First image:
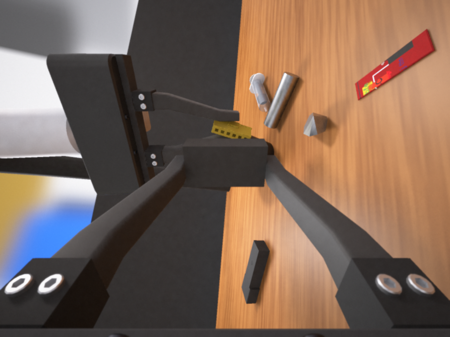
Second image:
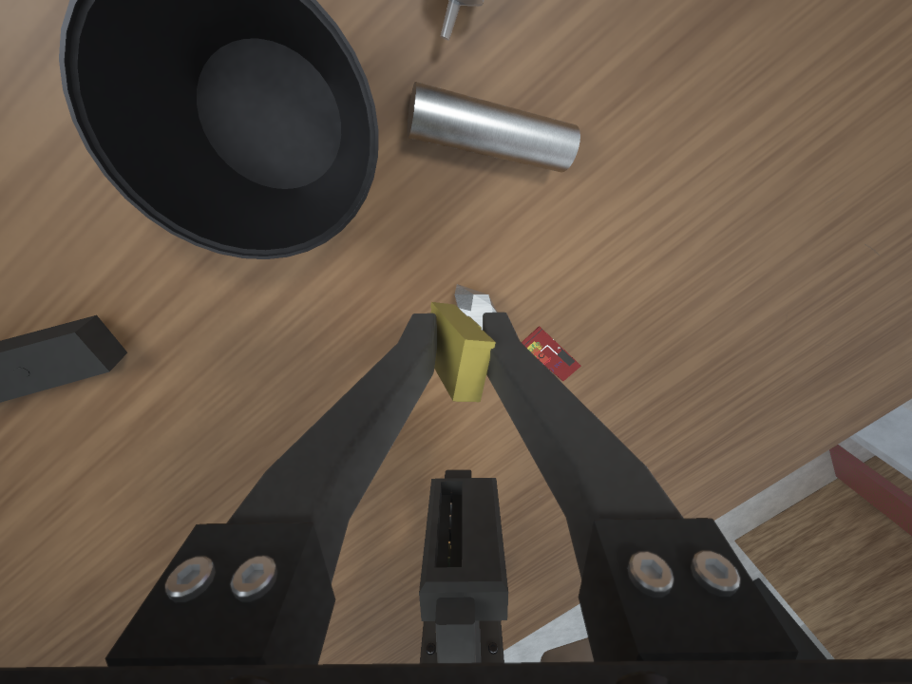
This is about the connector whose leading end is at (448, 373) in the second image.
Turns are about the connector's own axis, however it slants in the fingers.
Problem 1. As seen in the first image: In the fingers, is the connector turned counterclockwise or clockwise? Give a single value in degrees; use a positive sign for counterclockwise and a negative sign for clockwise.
-17.8
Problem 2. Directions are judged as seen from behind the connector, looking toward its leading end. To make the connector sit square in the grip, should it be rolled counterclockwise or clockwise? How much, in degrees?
17.8° clockwise
